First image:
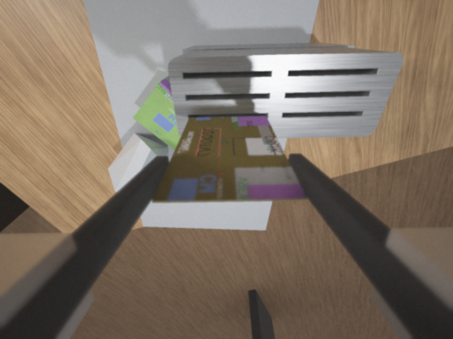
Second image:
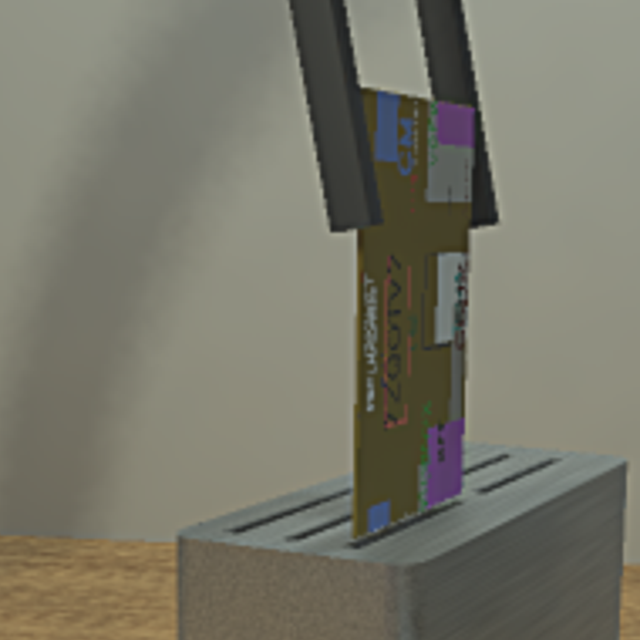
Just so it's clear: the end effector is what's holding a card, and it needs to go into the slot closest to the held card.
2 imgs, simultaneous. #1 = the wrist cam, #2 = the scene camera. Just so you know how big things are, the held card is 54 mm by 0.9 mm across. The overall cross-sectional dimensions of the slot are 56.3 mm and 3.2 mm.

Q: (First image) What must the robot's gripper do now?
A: It's lined up and straight, so guide it straight in.
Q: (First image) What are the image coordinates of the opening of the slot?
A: (227, 116)
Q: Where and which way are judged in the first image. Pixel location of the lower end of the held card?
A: (227, 117)
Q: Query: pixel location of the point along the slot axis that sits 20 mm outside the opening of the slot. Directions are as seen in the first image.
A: (228, 127)
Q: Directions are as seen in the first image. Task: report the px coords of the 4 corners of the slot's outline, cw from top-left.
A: (187, 115), (268, 113), (267, 117), (188, 119)
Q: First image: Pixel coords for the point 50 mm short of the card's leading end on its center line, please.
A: (228, 151)
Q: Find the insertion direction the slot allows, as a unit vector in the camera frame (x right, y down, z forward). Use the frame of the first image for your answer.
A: [0.00, -0.55, 0.83]
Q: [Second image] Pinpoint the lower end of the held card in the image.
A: (411, 514)
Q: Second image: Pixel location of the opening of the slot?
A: (410, 521)
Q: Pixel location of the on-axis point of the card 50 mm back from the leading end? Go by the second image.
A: (417, 277)
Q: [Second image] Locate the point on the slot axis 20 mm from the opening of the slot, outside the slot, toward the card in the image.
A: (412, 428)
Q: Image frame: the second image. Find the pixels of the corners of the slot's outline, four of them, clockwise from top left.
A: (343, 546), (455, 498), (467, 500), (358, 548)
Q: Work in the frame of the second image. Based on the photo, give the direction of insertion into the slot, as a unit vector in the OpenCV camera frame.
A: [-0.03, 0.98, 0.17]
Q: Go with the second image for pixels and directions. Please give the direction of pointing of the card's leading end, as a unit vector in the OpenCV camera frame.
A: [-0.03, 0.98, 0.17]
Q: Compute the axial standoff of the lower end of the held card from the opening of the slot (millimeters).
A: 1.6 mm
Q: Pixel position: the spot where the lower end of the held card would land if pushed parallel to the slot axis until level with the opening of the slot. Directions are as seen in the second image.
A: (411, 521)
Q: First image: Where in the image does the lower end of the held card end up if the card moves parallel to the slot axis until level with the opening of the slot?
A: (227, 116)
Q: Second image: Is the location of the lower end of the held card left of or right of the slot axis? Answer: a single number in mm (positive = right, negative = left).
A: +0.1
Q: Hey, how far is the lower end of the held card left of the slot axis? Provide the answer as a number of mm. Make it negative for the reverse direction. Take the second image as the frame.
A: -0.1
